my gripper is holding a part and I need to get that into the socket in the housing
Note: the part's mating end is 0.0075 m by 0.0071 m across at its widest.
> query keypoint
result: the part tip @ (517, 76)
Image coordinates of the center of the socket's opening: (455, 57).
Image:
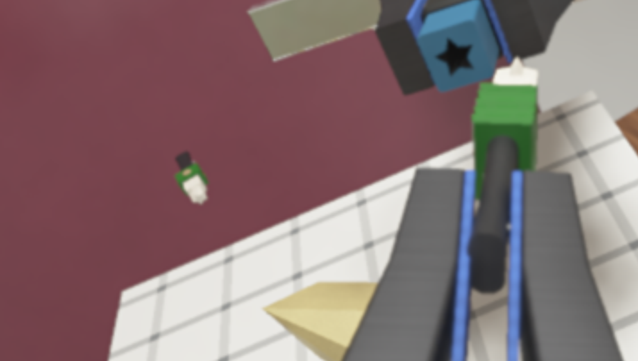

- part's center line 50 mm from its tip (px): (494, 217)
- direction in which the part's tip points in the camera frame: [0.05, -0.53, 0.84]
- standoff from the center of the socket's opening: 1.7 mm
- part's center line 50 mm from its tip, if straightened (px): (494, 217)
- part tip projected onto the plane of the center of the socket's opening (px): (517, 72)
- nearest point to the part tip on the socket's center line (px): (454, 60)
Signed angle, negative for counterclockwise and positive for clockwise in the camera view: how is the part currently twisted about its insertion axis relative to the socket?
19°
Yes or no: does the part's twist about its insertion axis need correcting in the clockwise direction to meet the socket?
No
